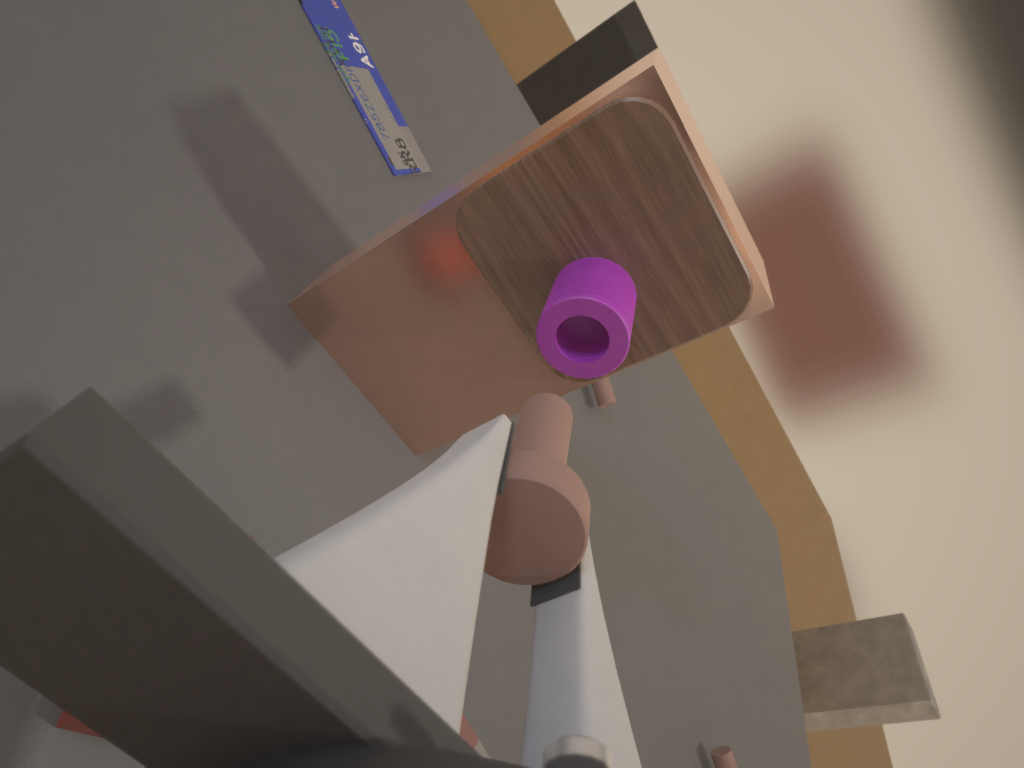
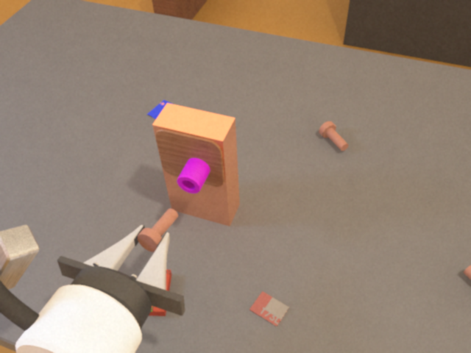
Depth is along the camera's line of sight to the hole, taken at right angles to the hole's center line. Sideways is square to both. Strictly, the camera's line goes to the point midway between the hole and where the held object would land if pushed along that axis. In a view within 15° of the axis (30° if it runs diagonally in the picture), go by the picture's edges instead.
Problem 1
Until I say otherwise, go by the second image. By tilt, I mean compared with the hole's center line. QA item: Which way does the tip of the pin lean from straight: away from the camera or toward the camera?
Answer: The tip leans 6° away from the camera.
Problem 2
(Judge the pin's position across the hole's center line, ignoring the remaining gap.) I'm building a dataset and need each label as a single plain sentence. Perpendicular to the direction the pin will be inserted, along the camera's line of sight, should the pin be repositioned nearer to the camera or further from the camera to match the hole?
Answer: It should be repositioned nearer to the camera.
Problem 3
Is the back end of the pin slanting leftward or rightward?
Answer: It slants leftward.
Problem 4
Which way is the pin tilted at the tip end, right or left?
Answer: Right
